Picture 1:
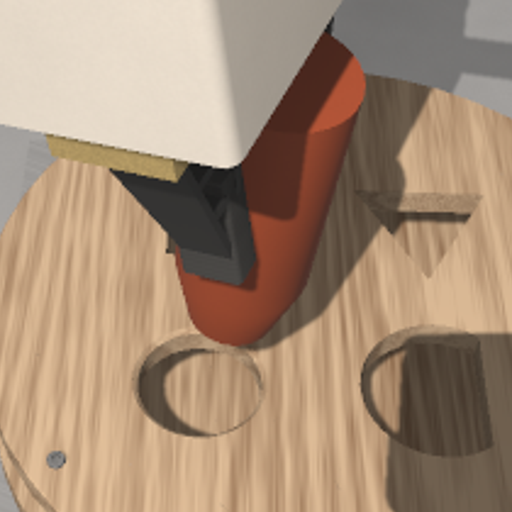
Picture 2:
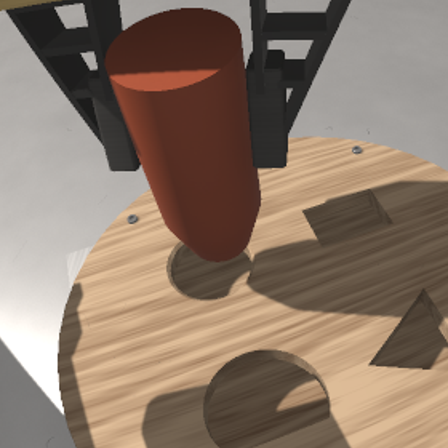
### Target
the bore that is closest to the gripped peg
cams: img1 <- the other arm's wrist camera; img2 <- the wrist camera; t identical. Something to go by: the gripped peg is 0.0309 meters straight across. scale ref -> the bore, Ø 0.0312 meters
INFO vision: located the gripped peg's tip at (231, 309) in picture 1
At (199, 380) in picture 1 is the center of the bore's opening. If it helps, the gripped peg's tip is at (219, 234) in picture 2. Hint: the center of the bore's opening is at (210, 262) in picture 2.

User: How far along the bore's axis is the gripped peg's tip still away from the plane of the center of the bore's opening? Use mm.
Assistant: 22.4 mm
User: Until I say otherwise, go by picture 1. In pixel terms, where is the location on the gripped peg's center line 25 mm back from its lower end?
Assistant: (246, 243)
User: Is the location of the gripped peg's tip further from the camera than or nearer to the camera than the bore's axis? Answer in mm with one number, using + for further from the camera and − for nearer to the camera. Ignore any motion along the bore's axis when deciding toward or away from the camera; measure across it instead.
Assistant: +5.3
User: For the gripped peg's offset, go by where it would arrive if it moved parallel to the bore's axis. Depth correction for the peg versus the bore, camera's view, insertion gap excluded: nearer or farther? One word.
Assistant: nearer
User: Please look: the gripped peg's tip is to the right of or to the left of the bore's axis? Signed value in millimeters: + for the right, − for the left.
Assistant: +7.0
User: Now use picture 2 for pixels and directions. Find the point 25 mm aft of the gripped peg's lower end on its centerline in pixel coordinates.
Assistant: (207, 188)
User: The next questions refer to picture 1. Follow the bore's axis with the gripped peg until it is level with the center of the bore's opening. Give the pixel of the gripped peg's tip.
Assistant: (228, 364)
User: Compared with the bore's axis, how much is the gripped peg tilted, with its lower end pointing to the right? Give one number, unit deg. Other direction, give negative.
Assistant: -6
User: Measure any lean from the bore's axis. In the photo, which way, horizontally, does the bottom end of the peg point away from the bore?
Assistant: Left
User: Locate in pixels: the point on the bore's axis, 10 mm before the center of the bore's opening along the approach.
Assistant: (200, 356)
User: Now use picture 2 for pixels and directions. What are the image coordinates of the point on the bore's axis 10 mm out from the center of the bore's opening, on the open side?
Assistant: (205, 246)
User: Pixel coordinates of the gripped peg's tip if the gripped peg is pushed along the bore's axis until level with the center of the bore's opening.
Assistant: (229, 272)
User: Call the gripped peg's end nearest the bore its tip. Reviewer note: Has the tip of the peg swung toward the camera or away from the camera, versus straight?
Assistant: The tip has swung 6° away from the camera.
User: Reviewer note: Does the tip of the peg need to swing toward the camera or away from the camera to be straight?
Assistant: The tip needs to swing 6° toward the camera.
